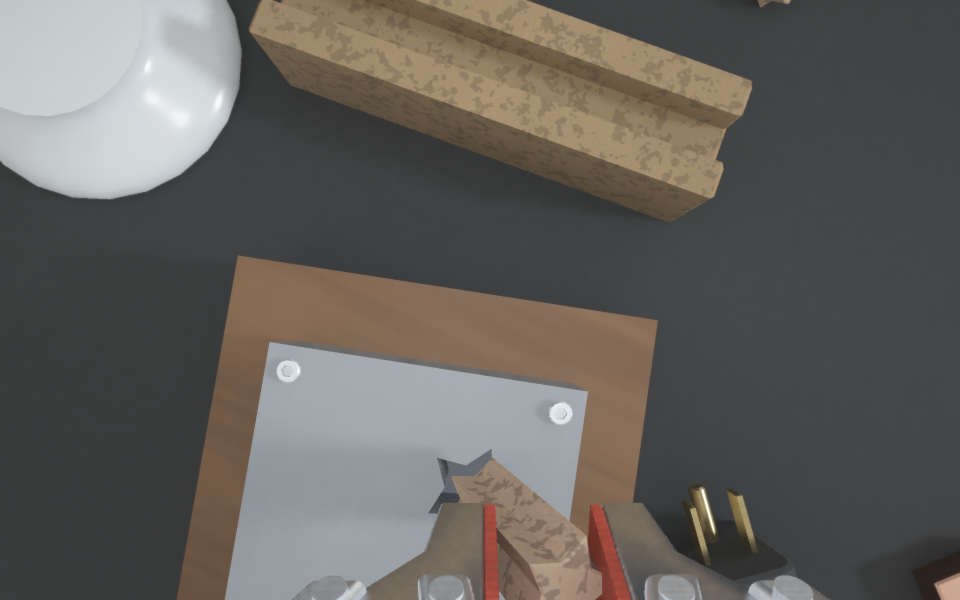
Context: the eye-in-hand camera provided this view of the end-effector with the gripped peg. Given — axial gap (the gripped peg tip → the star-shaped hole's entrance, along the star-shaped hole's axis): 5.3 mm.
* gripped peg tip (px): [480, 495]
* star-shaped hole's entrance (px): [470, 491]
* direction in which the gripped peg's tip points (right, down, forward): [-0.34, -0.04, 0.94]
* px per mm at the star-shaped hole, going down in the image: 4.6
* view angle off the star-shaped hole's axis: 15 degrees
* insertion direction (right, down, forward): [0.00, 0.05, 1.00]
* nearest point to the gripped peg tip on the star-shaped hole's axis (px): [469, 498]
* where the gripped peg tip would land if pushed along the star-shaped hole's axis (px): [480, 488]

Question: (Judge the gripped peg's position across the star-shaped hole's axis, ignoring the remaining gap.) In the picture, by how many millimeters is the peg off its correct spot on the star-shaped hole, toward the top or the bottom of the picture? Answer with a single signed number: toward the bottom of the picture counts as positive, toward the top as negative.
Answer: -0.7 mm

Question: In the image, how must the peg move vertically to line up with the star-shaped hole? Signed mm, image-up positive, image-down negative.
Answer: -0.7 mm

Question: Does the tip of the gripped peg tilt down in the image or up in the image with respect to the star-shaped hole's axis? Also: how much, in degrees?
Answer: up, 5 degrees

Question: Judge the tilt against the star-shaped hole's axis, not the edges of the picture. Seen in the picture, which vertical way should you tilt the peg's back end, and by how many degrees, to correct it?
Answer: Up, 5°

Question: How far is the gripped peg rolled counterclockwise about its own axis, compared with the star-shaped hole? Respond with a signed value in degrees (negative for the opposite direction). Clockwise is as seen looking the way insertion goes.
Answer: 9

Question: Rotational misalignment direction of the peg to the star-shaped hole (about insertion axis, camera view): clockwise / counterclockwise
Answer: counterclockwise

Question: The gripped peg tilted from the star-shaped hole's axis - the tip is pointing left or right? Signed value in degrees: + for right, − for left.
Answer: -20

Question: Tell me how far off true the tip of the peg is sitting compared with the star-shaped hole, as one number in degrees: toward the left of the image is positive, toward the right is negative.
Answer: 20°

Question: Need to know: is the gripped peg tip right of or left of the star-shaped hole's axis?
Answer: right
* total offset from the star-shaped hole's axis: 2.3 mm
